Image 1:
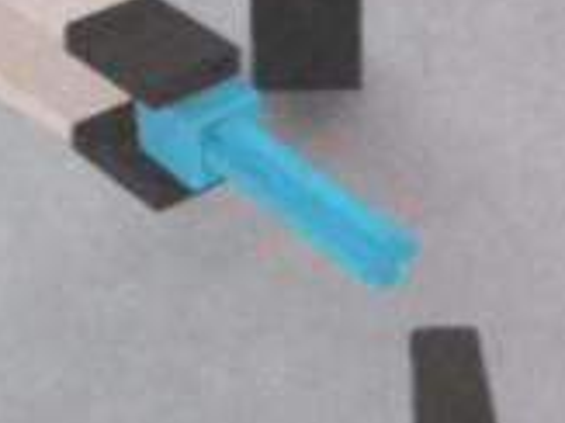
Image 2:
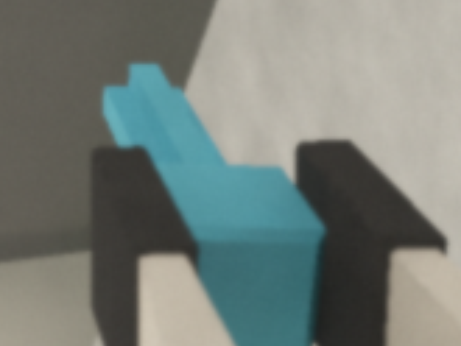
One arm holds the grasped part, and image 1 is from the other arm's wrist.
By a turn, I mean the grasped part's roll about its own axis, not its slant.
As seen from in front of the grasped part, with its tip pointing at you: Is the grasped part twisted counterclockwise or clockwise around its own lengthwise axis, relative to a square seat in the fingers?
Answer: Counterclockwise
